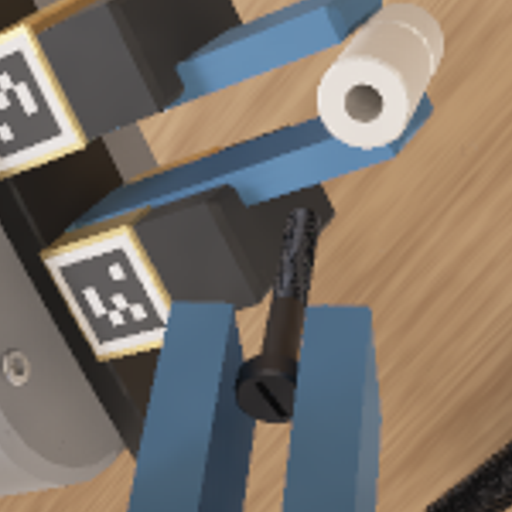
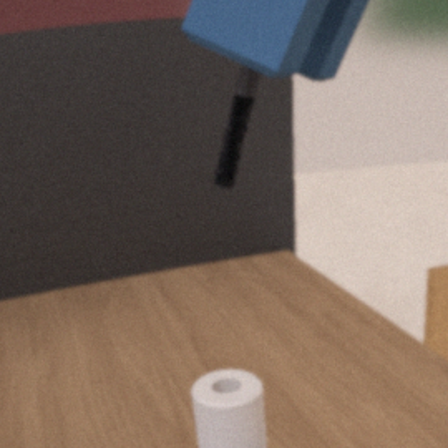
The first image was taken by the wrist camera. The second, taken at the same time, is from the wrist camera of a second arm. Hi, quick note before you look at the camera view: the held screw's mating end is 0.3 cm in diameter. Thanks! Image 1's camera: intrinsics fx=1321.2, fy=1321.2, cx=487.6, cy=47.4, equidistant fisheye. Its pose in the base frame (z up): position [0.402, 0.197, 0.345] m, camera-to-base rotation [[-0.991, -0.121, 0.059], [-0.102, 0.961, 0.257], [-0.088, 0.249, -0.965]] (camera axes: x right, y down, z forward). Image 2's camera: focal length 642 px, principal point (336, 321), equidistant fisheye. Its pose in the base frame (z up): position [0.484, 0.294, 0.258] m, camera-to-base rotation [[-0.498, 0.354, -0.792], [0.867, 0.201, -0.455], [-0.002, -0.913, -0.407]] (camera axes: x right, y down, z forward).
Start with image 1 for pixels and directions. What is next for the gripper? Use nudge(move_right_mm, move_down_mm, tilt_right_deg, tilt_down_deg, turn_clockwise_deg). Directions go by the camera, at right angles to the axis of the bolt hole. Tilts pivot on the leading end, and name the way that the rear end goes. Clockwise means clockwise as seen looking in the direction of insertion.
nudge(-0.4, -1.5, -6, -14, 0)
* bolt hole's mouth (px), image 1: (363, 103)
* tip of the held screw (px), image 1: (304, 220)
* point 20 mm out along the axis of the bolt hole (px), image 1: (322, 167)
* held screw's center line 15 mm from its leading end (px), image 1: (282, 335)
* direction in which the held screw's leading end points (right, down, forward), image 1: [0.00, -0.49, 0.87]
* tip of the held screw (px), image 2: (223, 185)
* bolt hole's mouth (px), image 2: (226, 385)
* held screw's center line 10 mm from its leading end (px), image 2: (241, 109)
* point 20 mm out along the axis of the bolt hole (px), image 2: (215, 254)
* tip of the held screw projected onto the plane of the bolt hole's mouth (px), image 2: (237, 386)
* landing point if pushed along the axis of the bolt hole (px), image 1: (368, 117)

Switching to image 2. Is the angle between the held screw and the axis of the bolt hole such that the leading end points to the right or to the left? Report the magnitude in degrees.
15° left

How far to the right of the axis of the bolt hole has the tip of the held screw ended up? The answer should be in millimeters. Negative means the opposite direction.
+1.5

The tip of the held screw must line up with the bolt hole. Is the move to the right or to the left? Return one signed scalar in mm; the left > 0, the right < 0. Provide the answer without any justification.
+1.5
